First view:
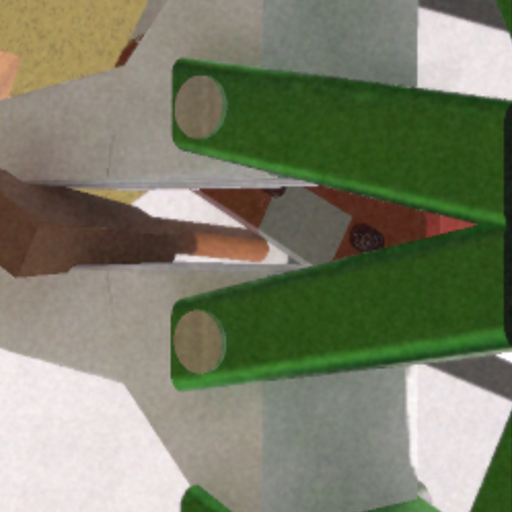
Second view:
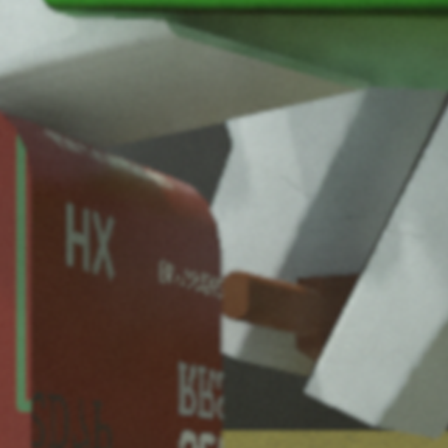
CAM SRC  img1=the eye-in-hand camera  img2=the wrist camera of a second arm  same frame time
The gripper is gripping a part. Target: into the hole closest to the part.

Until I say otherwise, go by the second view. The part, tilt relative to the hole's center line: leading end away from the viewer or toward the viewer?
Away
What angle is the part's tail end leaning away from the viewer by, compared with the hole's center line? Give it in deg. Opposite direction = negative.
-3.2
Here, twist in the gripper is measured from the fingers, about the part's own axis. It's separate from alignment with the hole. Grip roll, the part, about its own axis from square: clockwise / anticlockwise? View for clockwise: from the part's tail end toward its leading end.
Clockwise
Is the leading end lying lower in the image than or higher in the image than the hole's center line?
Higher
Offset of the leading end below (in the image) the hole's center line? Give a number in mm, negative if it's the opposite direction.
-1.6
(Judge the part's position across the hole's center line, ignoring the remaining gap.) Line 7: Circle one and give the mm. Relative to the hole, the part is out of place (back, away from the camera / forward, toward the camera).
Back, away from the camera, 0.7 mm
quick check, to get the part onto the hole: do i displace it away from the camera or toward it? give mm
toward the camera, 0.7 mm
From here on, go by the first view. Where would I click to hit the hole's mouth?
[366, 240]
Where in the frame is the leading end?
[253, 245]
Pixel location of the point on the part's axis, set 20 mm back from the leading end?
[119, 230]
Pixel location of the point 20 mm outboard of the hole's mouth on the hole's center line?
[254, 236]
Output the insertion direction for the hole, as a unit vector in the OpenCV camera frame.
[0.74, 0.03, 0.68]
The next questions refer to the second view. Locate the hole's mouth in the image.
[119, 284]
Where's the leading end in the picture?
[234, 294]
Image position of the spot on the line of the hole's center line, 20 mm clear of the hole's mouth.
[225, 313]
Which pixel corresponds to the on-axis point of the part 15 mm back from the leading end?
[308, 312]
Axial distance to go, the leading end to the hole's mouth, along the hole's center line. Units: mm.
22.2 mm
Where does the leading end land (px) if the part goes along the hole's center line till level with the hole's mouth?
[117, 260]
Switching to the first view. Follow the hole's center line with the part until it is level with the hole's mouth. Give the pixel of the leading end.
[378, 248]
